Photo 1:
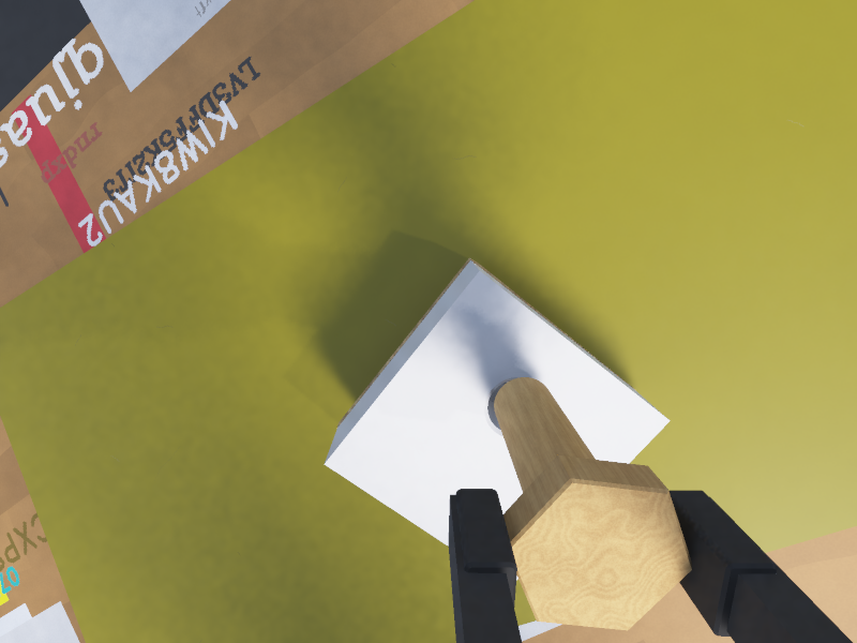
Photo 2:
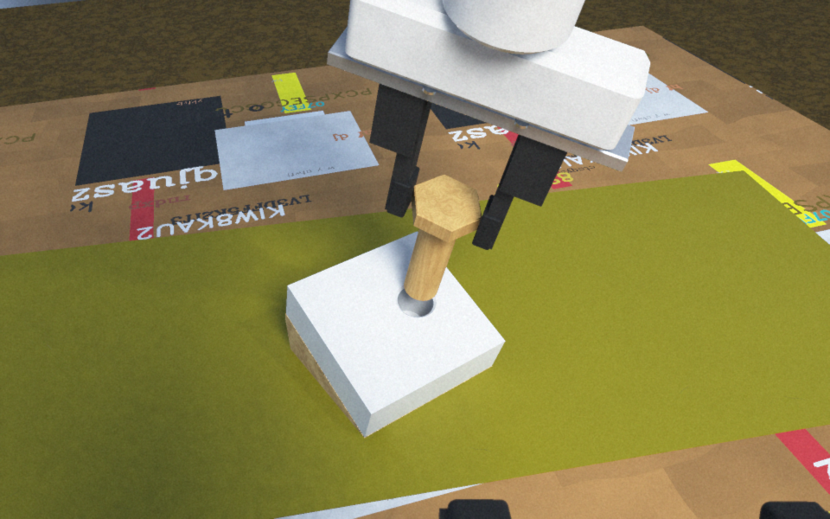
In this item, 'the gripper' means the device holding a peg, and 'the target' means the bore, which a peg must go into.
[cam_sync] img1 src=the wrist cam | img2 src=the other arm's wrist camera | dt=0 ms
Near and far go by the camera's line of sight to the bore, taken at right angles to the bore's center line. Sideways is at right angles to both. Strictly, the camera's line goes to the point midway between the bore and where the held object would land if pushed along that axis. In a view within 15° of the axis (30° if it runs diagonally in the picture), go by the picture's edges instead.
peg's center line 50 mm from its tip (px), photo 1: (576,511)
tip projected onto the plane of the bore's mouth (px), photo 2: (418,293)
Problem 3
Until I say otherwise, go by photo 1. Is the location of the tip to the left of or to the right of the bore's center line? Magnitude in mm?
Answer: right, 2.0 mm
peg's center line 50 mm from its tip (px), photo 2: (441,221)
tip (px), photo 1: (523,404)
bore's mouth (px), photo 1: (517,408)
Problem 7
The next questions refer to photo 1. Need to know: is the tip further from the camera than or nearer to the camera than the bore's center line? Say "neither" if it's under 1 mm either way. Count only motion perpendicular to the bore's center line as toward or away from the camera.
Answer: nearer
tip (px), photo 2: (421,286)
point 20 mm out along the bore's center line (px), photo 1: (532,439)
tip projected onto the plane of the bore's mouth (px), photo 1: (518,396)
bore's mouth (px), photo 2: (415,300)
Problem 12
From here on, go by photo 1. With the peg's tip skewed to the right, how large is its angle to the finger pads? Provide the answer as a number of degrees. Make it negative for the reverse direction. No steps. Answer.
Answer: 0
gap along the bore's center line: 6.5 mm
